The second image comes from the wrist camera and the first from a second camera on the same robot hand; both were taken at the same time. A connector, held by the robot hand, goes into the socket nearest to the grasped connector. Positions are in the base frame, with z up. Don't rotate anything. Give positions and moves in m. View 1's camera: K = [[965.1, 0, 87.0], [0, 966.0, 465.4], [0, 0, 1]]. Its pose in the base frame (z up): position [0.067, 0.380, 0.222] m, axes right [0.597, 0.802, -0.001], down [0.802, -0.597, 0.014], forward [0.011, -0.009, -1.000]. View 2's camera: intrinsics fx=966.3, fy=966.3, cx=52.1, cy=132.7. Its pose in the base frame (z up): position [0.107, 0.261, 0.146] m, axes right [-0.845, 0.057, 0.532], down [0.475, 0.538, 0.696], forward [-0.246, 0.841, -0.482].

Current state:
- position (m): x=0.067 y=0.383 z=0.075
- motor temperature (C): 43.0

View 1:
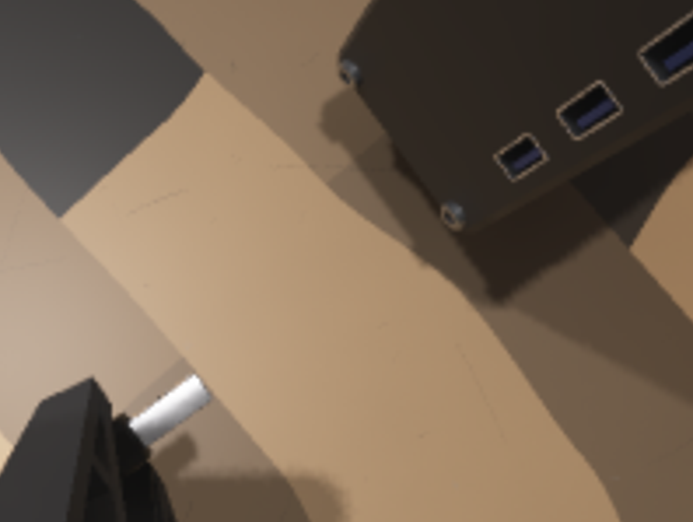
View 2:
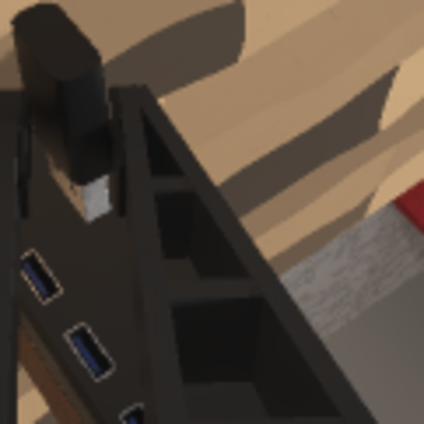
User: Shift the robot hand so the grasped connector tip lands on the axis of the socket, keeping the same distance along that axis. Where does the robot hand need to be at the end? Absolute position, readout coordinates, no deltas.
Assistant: x=0.069 y=0.383 z=0.077
